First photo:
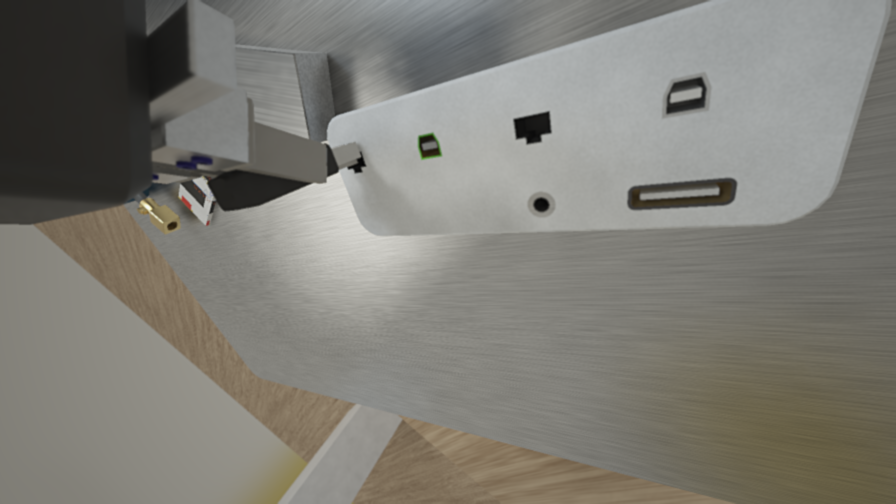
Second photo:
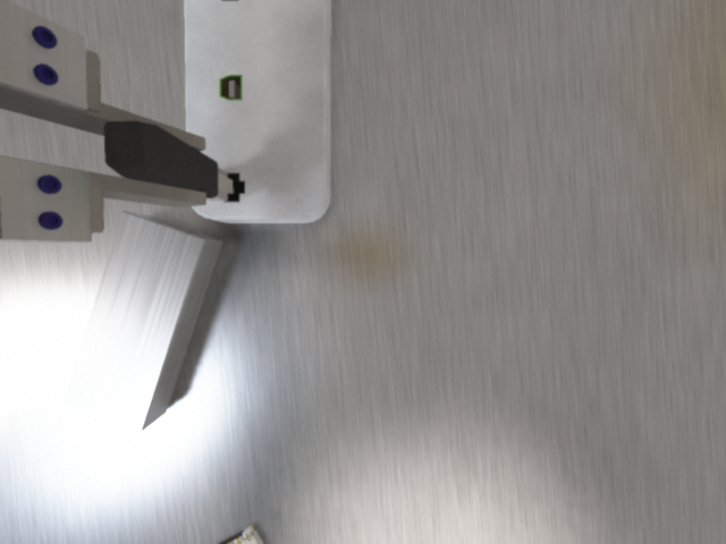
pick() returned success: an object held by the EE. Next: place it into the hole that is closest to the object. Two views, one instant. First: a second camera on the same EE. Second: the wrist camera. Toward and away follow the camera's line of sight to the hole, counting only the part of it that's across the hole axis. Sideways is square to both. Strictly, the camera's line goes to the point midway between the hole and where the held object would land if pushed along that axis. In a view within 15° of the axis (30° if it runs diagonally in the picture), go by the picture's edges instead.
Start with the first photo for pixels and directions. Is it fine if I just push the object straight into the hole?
Not yet. Shift the object 5 mm toward the bottom of the picture. Then guide it straight in.
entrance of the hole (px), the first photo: (354, 160)
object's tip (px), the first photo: (349, 151)
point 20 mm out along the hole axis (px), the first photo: (321, 173)
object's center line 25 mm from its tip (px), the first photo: (305, 166)
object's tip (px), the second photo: (219, 187)
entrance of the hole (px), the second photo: (231, 187)
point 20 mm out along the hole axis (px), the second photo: (209, 176)
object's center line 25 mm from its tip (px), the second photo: (188, 173)
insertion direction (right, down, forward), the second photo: [0.04, -0.04, 1.00]
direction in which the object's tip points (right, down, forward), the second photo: [0.04, -0.05, 1.00]
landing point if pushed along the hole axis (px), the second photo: (220, 187)
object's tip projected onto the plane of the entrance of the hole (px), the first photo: (350, 150)
